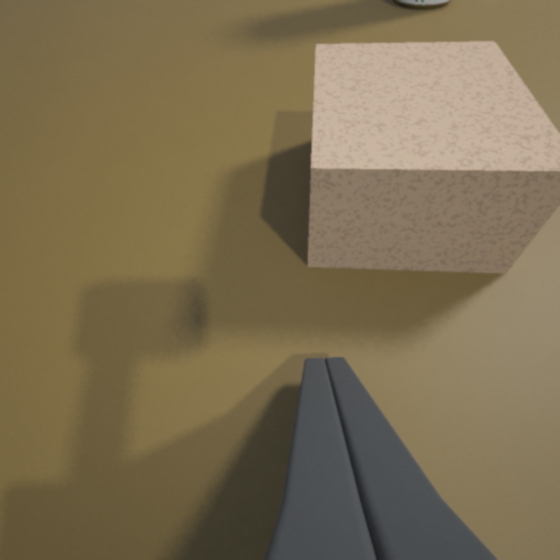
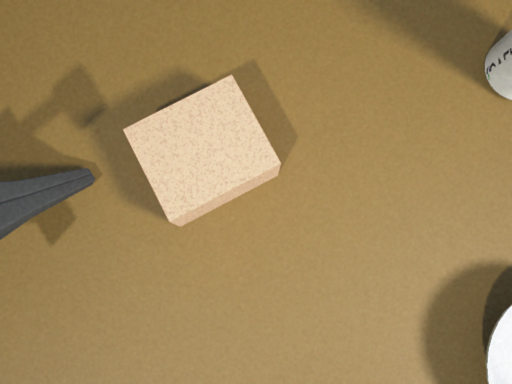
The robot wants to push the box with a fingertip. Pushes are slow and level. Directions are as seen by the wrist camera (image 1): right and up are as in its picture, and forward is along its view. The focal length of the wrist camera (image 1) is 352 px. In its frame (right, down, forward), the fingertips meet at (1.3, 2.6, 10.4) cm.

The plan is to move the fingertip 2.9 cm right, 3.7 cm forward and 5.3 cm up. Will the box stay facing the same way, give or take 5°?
Yes.

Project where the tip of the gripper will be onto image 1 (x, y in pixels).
(384, 213)

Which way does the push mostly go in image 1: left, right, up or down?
up

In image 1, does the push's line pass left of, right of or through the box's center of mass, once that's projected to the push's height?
Through it
